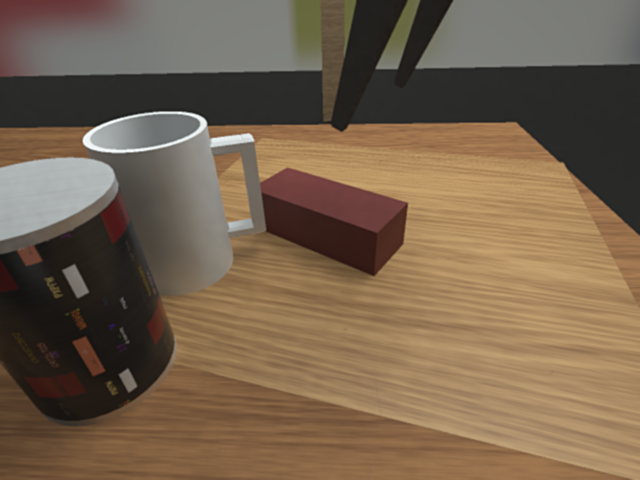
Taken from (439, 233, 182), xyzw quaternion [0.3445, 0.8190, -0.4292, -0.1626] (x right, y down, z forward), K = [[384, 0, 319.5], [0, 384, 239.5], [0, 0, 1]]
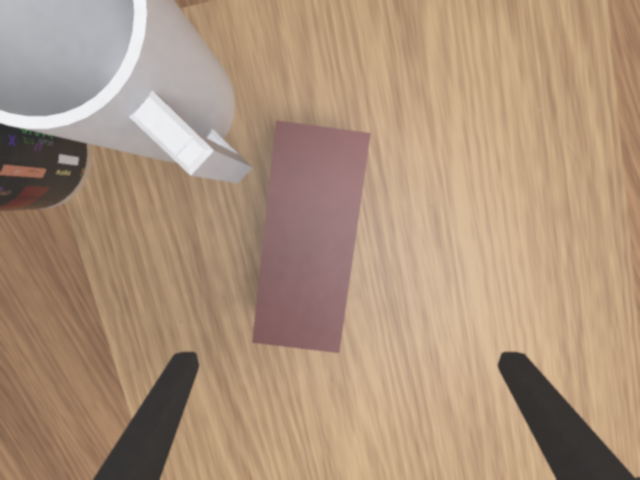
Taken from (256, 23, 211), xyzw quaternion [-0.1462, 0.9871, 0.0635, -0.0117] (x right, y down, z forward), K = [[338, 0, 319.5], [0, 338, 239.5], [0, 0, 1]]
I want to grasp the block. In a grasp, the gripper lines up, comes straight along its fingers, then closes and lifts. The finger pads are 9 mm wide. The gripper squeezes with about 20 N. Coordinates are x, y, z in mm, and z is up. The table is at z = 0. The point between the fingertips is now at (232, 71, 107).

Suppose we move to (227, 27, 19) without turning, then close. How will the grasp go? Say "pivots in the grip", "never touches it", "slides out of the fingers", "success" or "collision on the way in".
collision on the way in

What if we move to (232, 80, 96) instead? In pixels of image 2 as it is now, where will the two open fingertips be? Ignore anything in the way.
(202, 368) and (474, 368)

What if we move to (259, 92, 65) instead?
(160, 341) and (377, 341)
